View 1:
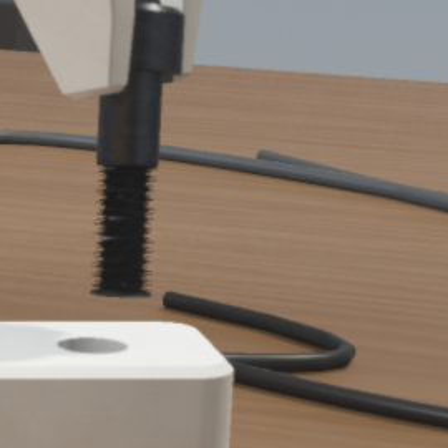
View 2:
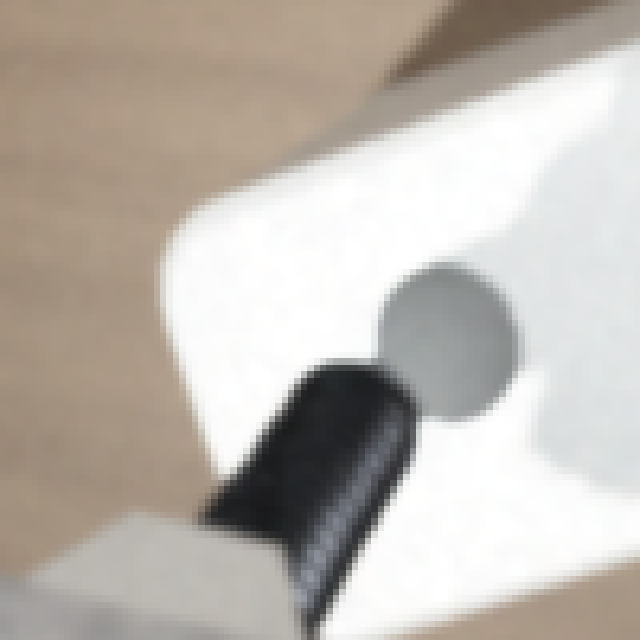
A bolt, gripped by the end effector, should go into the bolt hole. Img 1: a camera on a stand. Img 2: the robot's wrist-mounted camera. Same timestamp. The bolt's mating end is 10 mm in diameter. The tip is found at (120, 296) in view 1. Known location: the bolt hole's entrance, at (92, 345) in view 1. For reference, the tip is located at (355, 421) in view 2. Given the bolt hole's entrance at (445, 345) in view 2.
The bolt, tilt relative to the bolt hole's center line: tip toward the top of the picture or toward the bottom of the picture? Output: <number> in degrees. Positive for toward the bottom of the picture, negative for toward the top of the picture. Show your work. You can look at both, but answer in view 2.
Tip at (355, 421)
10 mm back along its center line: (297, 514)
If it were straight, that would be at (291, 486)
The difference has a component of 28.0 px toward the bottom of the picture
At about 16.8 px/mm, that's 28.0 / 16.8 = 1.7 mm
Its tail end leans asin(1.7 / 10) = 10° that way, so its tip points toward the top of the picture
Final answer: -10

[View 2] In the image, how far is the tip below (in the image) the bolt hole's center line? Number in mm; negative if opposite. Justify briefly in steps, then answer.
Tip at (355, 421), bolt hole at (445, 345)
Gap along the axis ≈ 7.6 mm
Pushed straight in, it lands at (397, 377)
Its miss has a component of 36.6 px toward the bottom of the picture
Scale that way ≈ 14.81 px/mm
Offset = 36.6 / 14.81 = 2.5 mm
Final answer: 2.5
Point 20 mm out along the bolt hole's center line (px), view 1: (98, 218)
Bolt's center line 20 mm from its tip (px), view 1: (127, 166)
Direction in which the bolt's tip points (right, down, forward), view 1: [-0.05, 1.00, 0.04]
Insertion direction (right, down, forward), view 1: [-0.05, 0.98, 0.21]
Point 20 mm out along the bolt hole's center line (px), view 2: (330, 467)
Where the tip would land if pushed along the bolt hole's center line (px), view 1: (118, 344)

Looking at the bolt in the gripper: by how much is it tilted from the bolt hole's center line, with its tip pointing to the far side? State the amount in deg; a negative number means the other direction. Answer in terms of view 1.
-10
